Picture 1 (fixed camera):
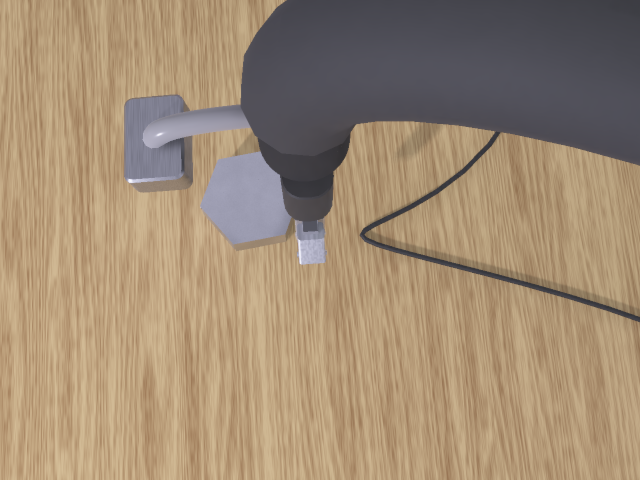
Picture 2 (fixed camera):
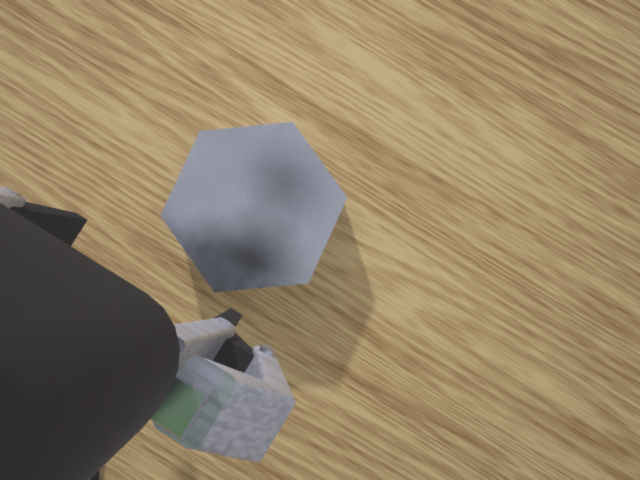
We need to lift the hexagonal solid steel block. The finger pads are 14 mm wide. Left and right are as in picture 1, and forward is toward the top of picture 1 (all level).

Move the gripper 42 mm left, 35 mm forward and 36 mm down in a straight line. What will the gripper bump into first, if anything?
The hexagonal solid steel block
